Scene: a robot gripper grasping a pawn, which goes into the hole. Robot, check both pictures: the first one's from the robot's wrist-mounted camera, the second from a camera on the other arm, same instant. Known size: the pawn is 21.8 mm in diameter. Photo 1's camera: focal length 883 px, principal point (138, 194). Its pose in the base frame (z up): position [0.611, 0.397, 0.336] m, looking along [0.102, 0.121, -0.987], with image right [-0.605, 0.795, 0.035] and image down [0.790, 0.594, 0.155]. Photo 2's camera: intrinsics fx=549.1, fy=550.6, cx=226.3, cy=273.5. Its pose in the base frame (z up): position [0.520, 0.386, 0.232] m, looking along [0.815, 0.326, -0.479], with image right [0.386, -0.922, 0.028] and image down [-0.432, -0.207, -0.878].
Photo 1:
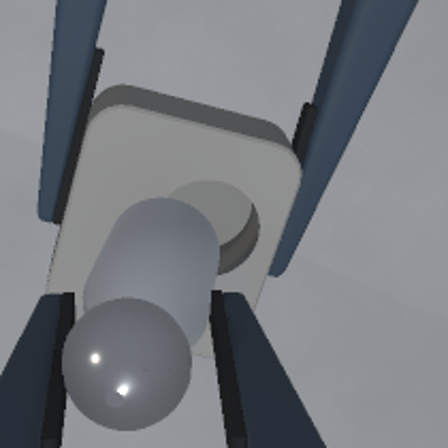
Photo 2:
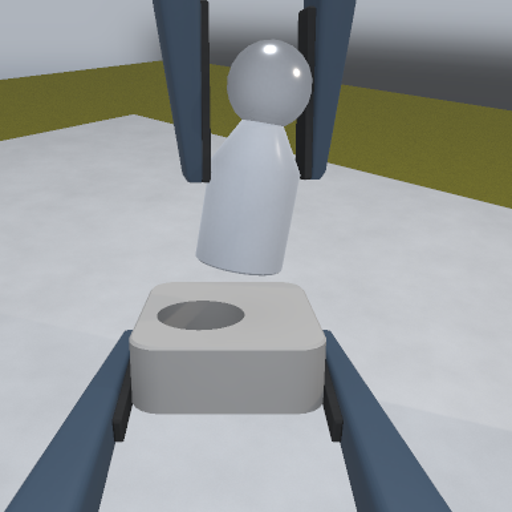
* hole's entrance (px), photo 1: (206, 229)
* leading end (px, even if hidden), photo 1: (163, 249)
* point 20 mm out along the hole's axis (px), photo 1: (214, 273)
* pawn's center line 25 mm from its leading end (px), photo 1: (144, 308)
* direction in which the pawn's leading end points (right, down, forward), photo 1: [0.16, -0.35, 0.93]
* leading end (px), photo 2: (238, 263)
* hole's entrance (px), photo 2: (200, 314)
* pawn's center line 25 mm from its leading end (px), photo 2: (255, 162)
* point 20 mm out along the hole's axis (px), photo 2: (199, 237)
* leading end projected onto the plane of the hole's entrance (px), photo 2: (238, 313)
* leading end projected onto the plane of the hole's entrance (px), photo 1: (162, 221)

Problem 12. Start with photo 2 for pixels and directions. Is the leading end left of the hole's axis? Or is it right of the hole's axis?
right

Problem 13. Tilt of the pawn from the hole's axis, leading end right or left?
left

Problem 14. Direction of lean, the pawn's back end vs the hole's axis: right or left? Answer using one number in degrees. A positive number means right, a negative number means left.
9

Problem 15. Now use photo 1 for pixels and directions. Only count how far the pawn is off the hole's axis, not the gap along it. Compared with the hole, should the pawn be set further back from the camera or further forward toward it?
Further back
